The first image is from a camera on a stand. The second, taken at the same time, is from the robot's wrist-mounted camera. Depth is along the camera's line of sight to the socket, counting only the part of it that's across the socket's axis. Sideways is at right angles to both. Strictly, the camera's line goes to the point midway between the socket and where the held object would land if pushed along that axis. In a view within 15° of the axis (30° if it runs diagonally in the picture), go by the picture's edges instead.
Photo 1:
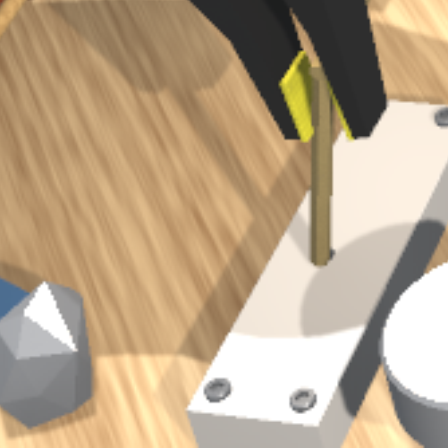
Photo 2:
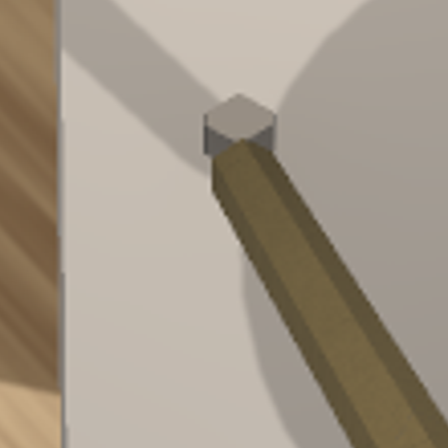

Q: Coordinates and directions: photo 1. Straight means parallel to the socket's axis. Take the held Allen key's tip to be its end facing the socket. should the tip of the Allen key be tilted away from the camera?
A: no

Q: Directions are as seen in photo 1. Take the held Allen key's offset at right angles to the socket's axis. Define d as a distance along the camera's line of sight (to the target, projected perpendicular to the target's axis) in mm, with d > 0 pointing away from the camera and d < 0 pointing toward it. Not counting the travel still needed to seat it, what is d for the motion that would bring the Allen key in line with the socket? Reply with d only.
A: 2.0

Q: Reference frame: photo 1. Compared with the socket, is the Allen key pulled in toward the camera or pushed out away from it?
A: Pulled in

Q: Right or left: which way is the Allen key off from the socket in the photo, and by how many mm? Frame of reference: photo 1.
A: Left, 1.2 mm

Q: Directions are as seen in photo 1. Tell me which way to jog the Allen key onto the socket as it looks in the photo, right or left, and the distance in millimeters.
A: Right, 1.2 millimeters

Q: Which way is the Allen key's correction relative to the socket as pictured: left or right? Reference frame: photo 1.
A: Right

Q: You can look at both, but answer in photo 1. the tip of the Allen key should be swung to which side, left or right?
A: right

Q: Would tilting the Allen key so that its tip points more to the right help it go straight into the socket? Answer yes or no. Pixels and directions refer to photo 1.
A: yes
